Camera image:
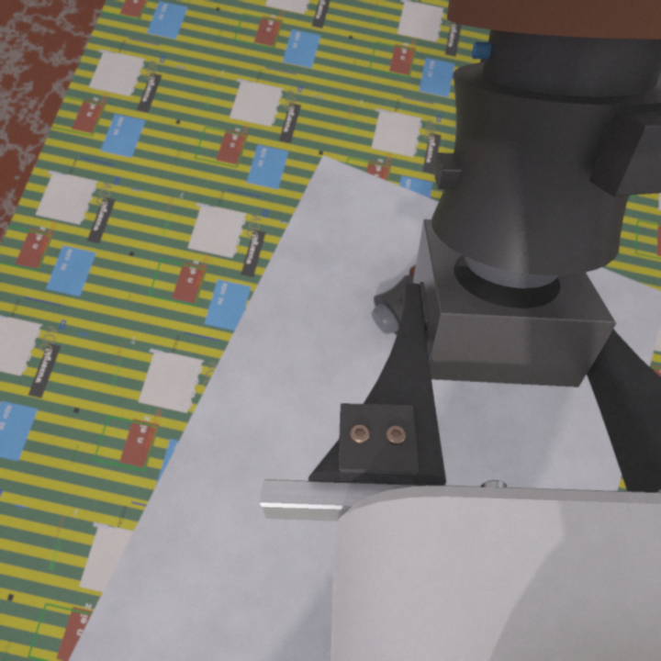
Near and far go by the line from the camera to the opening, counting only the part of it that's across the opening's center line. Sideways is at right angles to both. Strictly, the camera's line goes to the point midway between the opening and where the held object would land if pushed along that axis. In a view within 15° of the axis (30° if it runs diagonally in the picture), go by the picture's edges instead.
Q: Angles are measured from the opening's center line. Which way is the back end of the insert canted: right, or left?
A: It's canted left.

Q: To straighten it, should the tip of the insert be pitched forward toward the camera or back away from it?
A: The tip should be pitched back away from the camera.

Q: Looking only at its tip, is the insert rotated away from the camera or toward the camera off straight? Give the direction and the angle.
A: Toward the camera, 2.7°
